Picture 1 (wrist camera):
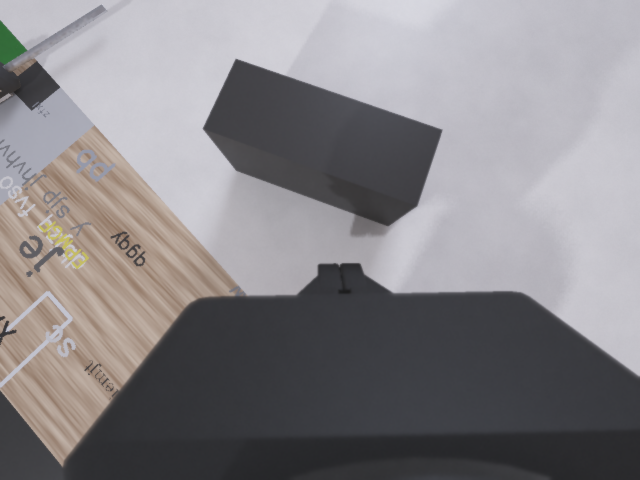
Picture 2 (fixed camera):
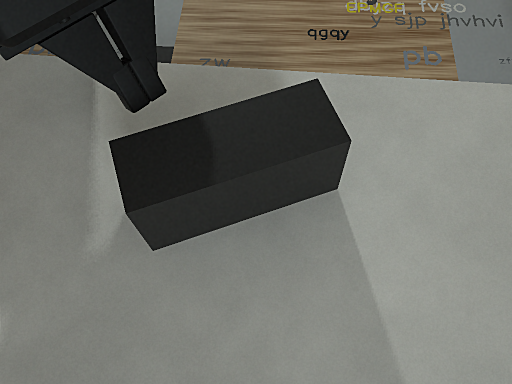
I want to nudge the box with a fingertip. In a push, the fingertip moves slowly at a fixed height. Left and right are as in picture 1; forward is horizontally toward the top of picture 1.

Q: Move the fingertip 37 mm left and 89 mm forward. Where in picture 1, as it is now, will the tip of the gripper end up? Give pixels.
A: (270, 111)

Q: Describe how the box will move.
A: It slides, and turns clockwise by about 25° (seen from above).
